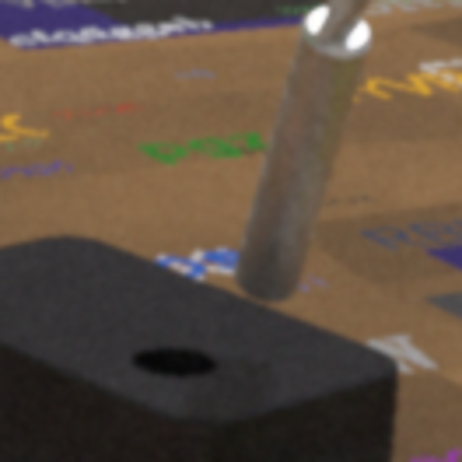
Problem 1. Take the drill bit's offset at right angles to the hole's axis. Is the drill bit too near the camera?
No

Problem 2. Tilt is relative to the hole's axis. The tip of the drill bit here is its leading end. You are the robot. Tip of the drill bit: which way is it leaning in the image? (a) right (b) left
b

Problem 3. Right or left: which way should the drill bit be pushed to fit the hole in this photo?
It should be pushed to the left.

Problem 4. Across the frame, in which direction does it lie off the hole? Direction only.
right

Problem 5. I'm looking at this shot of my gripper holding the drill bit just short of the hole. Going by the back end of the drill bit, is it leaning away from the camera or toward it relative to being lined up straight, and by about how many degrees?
Toward the camera, 27.2°
